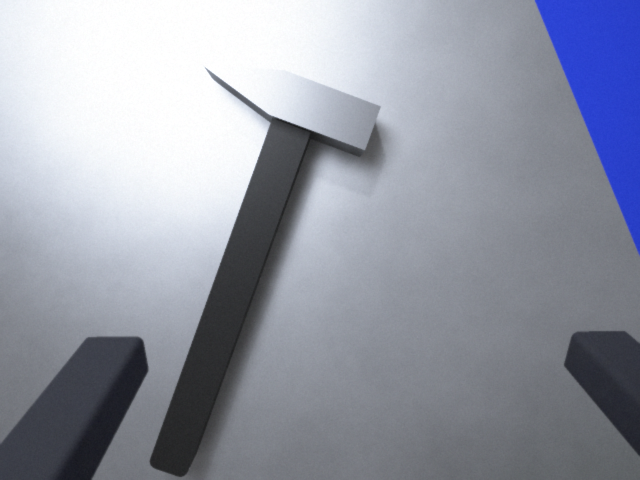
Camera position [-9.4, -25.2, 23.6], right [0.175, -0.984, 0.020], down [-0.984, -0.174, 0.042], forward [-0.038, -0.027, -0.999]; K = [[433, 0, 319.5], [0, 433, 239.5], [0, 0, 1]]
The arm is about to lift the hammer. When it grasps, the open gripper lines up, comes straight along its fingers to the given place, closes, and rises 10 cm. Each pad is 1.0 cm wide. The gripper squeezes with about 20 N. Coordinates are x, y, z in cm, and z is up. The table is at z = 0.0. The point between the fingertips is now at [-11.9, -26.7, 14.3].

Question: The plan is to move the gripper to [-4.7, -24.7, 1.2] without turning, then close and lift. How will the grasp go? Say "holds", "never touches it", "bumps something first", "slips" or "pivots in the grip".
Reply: holds

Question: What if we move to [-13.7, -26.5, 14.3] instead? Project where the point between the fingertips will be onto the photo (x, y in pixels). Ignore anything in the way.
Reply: [338, 427]
